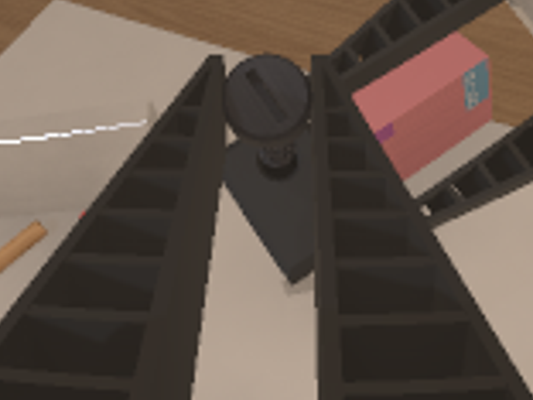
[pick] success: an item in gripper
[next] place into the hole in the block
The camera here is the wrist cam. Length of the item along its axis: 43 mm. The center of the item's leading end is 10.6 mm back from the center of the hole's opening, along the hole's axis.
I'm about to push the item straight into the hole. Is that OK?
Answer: Yes. It's lined up and straight, so guide it straight in.
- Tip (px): (277, 149)
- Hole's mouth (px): (279, 159)
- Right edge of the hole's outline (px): (297, 159)
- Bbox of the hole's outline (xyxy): [260, 141, 297, 177]
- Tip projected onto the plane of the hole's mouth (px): (279, 159)
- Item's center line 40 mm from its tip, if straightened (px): (265, 101)
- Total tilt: 0.4°
